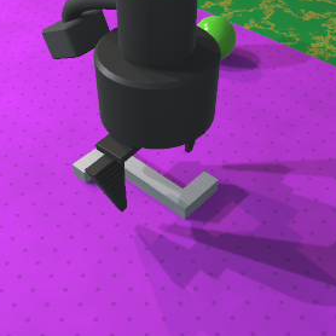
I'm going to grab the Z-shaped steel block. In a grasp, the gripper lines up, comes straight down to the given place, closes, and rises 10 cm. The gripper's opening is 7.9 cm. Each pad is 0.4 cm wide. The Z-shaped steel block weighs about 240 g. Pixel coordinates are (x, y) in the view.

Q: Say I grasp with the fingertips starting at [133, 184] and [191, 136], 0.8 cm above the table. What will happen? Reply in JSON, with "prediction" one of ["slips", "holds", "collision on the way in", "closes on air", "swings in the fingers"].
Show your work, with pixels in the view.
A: Way in: clear.
The fingers overlap it by 0.5 cm from their tips.
Width at the pads: 1.4 cm
Once gripped, the pads press on it head-on.
Weight: about 240 g
Center of mass: [143, 177], 0.1 cm horizontally from the middle of where it's gripped
The pads can hold that.
Answer: {"prediction": "holds"}
